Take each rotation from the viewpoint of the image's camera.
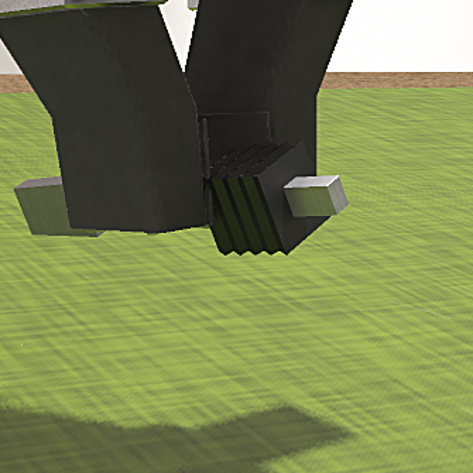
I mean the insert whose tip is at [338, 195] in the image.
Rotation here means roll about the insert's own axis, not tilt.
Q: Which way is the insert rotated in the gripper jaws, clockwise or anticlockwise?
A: anticlockwise

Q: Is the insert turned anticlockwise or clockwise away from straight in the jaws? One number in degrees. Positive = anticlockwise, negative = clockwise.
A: 21
